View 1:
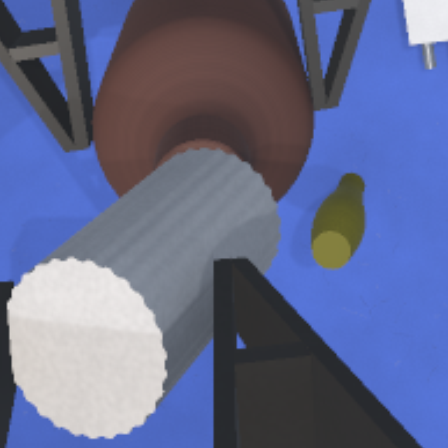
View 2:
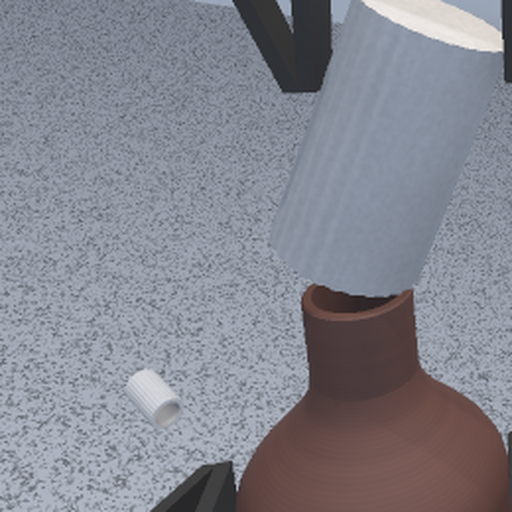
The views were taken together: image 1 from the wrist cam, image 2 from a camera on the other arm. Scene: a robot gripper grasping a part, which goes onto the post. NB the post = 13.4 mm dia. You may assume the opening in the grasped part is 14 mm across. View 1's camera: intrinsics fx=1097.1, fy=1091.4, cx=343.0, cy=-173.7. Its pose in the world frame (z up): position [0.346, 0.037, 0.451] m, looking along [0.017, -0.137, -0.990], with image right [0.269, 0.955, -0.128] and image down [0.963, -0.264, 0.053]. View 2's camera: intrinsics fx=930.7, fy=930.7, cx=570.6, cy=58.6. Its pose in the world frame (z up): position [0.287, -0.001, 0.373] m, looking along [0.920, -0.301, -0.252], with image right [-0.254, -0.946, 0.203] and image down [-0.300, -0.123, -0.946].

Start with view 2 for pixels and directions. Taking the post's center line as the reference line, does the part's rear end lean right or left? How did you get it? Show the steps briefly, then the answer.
Leading end at [346, 251]
30 mm back along its center line: [429, 31]
If it were straight, that would be at [322, 14]
The difference has a component of 103.6 px right
At about 8.78 px/mm, that's 103.6 / 8.78 = 11.8 mm
Its rear end leans asin(11.8 / 30) = 23° that way, so its leading end points left
=> right

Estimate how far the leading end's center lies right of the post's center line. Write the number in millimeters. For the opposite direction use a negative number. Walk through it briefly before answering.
Leading end at [346, 251], post at [357, 290]
Gap along the axis ≈ 4.0 mm
Pushed straight on, it lands at [349, 281]
Its miss has a component of 6.7 px left
Scale that way ≈ 8.37 px/mm
Offset = 6.7 / 8.37 = 0.8 mm
=> -0.8

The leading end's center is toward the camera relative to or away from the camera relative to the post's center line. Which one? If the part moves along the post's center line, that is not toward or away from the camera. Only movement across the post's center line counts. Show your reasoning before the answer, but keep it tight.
View 2: leading end at [346, 251], post at [357, 290]
View 1: leading end at [212, 219], post at [201, 189]
Let g be the gap along the axis, d the offset away from view 2's camera, and s the offset to the right in view 2
s ≈ -0.8 mm
In view 2 it looks 4.8 mm out along the axis: 0.89 g + 0.46 d = 4.8
In view 1 it looks 3.6 mm out along the axis: 0.37 g + 0.88 d + 0.31 s = 3.6
Solving: g = 4.0 mm, d = 2.7 mm
=> away
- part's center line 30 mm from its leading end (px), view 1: [91, 339]
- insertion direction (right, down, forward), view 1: [-0.11, -0.06, 0.99]
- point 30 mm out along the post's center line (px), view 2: [333, 52]
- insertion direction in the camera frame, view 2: [0.03, 0.97, 0.25]
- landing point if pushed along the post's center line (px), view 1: [212, 206]

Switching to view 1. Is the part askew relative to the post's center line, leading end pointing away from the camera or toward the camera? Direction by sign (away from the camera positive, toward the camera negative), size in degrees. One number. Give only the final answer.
-2

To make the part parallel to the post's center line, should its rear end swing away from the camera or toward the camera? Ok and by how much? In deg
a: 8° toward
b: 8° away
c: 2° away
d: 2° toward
d
